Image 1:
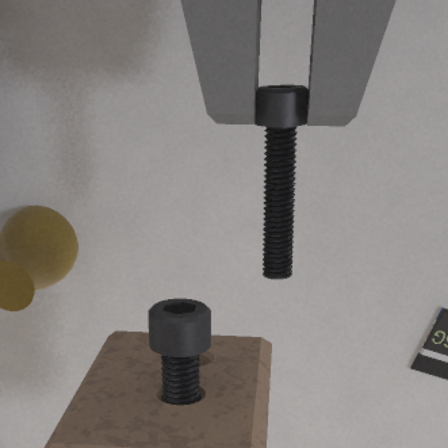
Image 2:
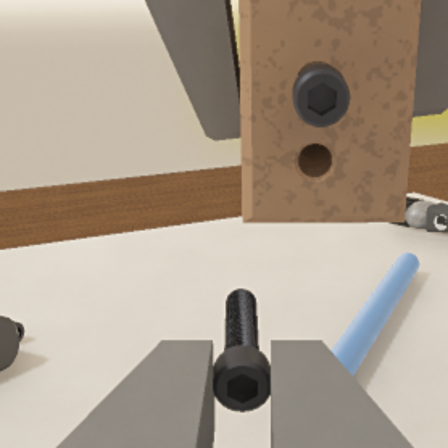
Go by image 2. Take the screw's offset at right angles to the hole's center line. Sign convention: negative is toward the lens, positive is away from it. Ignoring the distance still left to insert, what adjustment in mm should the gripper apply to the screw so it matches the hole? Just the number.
-20.4

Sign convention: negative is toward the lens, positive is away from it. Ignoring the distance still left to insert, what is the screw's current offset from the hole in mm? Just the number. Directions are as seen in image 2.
20.4

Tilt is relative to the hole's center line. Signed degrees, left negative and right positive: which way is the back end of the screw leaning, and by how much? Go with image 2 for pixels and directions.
+2°

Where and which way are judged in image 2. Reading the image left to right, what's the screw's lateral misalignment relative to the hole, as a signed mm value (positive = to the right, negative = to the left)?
-12.5 mm

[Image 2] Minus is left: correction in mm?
12.5 mm

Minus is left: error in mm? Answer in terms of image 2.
-12.5 mm
